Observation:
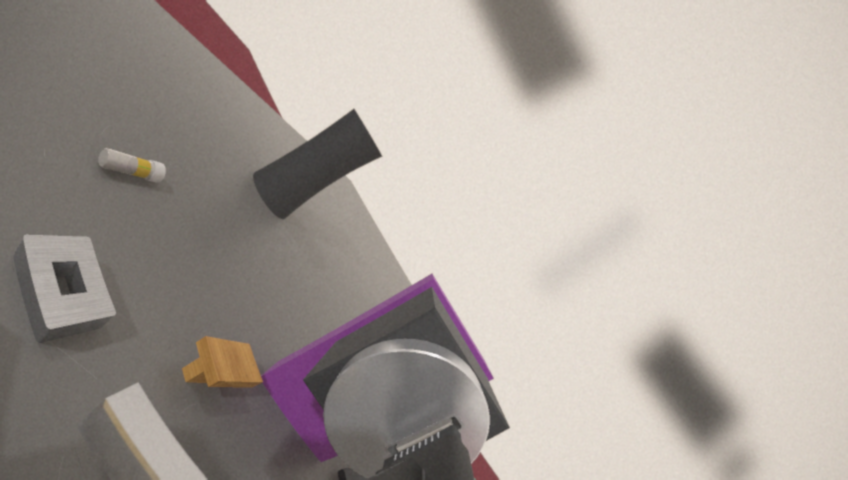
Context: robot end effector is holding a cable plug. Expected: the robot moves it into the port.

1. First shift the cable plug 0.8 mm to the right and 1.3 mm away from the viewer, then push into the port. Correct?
Not yet. Roll the cable plug 3° clockwise, as seen from its rear end. Then make that move, and slide it straight in.

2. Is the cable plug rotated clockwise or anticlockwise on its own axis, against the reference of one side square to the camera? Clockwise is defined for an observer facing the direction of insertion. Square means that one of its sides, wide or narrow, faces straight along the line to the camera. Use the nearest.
anticlockwise
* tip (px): (421, 448)
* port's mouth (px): (424, 438)
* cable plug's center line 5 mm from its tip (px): (421, 457)
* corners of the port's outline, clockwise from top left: (386, 448), (454, 415), (462, 427), (395, 459)
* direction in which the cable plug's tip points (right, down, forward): [0.01, 0.02, 1.00]
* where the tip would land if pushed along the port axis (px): (421, 435)
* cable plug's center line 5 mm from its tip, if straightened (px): (421, 457)
